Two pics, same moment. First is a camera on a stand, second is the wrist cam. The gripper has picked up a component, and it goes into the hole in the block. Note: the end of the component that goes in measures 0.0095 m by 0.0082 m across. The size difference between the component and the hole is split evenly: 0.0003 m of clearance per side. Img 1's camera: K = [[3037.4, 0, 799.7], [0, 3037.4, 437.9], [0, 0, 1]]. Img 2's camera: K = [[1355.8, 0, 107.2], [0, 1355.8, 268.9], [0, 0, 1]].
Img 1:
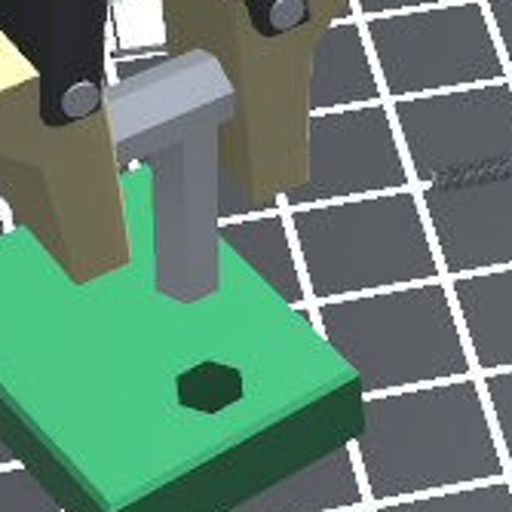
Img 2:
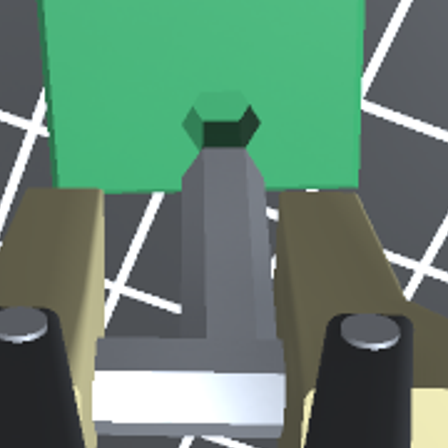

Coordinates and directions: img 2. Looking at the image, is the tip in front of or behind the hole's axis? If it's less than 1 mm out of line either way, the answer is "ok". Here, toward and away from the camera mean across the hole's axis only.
in front
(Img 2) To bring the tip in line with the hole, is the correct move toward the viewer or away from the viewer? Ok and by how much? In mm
away, 2.0 mm
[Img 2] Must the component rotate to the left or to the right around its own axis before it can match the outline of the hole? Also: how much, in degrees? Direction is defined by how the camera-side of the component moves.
left, 2.9°
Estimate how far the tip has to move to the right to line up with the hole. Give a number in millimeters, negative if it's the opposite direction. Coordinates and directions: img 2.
-0.1
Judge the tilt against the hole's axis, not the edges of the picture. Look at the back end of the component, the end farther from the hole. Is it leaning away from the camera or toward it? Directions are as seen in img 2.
Away
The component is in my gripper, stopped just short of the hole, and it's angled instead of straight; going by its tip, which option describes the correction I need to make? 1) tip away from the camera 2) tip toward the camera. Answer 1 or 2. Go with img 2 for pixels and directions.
1
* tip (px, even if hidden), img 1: (187, 279)
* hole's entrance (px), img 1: (209, 387)
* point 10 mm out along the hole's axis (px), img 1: (202, 337)
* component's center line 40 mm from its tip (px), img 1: (182, 77)
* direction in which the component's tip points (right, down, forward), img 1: [-0.15, 0.57, 0.81]
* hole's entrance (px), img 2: (221, 123)
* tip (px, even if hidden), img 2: (222, 175)
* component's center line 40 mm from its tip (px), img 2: (231, 415)
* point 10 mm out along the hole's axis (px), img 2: (221, 156)
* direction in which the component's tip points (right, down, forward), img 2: [0.05, -0.61, 0.79]
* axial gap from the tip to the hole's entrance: 19.5 mm
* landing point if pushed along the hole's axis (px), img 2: (221, 109)
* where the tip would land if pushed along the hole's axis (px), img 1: (201, 378)
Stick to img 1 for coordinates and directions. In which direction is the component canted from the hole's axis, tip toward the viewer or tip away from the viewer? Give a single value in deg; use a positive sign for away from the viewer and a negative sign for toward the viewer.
7.0
